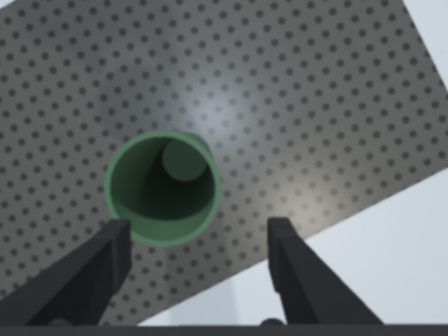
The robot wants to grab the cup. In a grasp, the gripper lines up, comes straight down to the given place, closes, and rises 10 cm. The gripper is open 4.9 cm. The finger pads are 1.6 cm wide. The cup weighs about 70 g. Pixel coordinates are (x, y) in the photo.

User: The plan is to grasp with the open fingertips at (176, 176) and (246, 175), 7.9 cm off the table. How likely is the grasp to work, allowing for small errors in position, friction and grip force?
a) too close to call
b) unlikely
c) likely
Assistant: c
